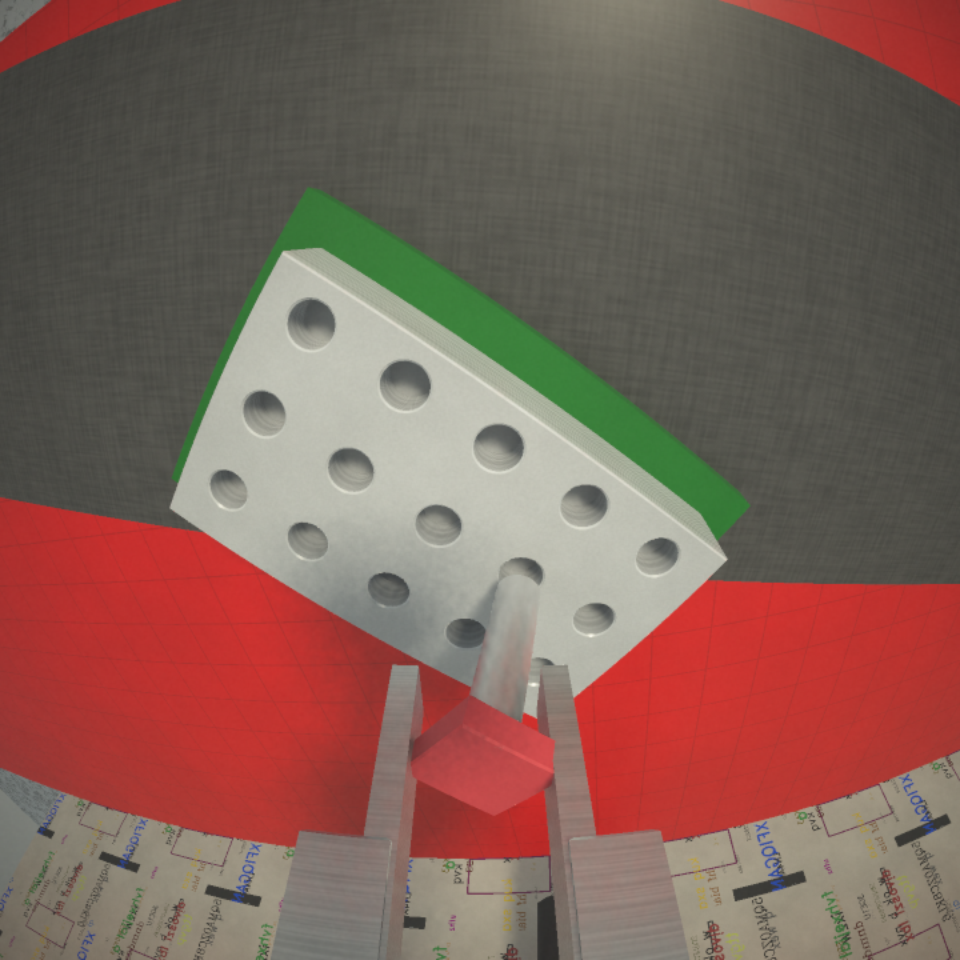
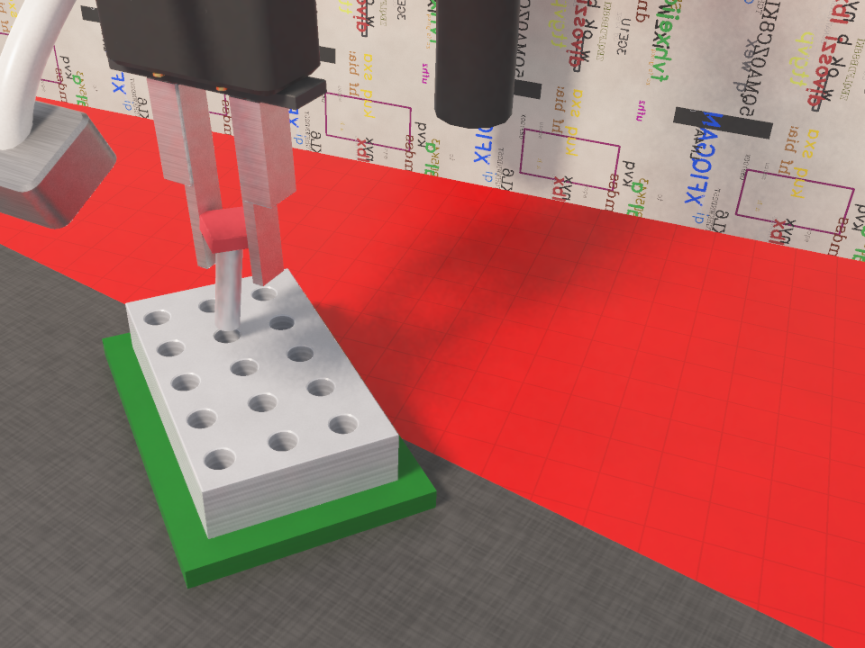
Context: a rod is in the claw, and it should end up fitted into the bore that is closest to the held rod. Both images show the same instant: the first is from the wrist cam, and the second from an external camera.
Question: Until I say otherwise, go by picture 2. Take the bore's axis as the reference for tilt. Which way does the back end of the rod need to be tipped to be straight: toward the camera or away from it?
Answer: The back end needs to be tipped away from the camera.
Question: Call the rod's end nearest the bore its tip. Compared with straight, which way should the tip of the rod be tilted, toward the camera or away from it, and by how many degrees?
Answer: Toward the camera, 4°
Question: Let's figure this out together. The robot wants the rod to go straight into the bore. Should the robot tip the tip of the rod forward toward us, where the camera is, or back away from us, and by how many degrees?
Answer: Forward toward us, 4 degrees.
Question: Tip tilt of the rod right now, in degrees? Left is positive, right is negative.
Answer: +5°
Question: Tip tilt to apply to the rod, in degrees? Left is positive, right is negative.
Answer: -5°
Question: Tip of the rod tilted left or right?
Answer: Left
